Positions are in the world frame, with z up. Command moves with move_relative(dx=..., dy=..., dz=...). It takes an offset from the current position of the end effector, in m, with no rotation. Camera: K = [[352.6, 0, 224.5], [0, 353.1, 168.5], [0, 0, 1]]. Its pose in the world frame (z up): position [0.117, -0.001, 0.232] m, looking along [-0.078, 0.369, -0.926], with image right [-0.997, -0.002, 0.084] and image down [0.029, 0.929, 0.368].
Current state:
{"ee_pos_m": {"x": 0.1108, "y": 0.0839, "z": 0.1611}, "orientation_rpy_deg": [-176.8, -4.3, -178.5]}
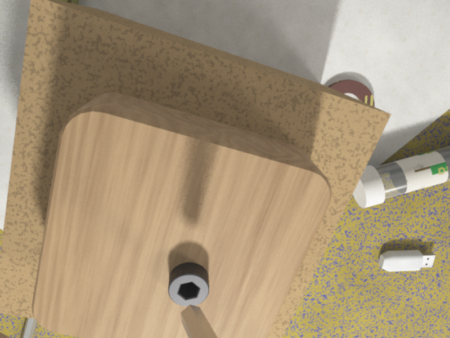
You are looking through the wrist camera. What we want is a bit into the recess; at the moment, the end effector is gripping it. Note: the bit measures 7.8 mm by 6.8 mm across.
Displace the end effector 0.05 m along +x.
move_relative(dx=0.0500, dy=0.0000, dz=0.0000)
